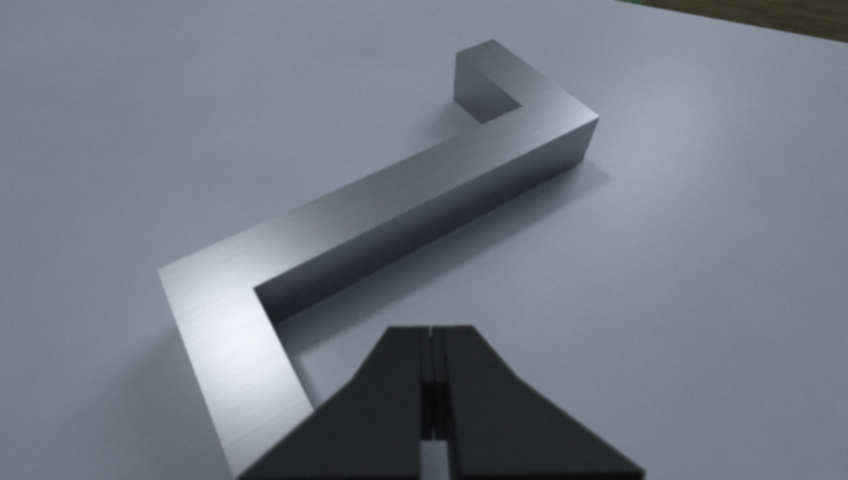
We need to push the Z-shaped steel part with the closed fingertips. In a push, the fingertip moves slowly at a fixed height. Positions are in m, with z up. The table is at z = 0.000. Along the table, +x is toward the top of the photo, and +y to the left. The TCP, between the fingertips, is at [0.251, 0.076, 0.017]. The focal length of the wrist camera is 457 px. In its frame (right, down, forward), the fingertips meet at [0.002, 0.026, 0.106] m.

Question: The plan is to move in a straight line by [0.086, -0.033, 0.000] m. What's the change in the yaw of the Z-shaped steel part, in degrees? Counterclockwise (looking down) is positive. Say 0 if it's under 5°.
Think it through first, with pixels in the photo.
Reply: The push goes from [430, 352] to [524, 115].
In the photo, it goes mostly up.
The center of mass is at [410, 206]. Projected to the push's height, it's at [409, 192].
The push's line passes right of the center of mass.
Pushing up, right of the center of mass, turns it counterclockwise.
Answer: 13

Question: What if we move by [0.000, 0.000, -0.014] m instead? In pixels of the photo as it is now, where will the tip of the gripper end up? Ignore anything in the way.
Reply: [429, 374]
